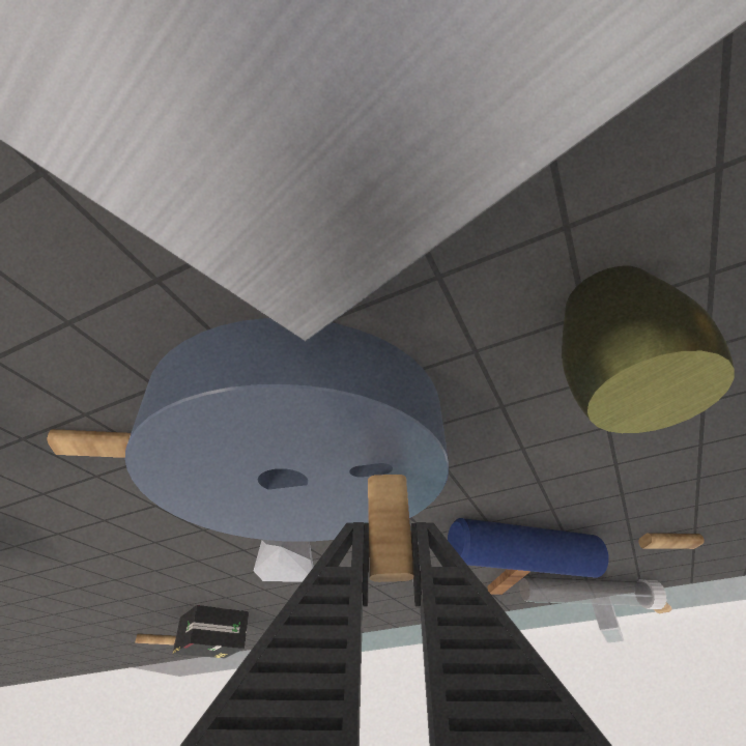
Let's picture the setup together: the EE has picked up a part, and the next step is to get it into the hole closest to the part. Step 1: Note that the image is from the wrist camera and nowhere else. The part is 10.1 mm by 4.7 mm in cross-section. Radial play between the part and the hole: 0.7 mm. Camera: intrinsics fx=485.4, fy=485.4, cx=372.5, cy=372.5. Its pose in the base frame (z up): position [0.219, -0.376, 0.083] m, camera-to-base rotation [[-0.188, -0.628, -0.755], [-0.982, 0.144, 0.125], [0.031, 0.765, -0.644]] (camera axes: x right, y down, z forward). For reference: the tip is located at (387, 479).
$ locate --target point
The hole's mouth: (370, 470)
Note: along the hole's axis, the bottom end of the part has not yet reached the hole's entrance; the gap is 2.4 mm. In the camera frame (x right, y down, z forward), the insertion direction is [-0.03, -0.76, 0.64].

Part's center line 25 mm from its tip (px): (391, 576)
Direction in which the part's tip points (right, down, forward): [-0.02, -0.72, 0.69]
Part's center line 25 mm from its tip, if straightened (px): (392, 578)
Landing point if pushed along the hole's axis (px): (386, 471)

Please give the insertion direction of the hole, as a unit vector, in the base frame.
[0.00, 0.00, -1.00]

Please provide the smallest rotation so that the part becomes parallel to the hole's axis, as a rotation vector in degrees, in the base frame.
[0, -4, 0]

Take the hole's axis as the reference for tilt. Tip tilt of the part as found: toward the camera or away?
As found, the tip is tilted 4° away from the camera.

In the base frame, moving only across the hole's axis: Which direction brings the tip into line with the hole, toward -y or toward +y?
+y

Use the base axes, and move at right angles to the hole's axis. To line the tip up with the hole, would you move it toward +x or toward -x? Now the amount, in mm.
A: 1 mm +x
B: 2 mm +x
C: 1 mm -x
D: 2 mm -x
B

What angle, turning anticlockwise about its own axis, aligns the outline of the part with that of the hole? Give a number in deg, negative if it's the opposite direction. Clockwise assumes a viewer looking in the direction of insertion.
+10

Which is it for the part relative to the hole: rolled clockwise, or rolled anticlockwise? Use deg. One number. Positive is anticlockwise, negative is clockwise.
-10

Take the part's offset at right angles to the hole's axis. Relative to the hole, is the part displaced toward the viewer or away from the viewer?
Away from the viewer

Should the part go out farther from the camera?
No
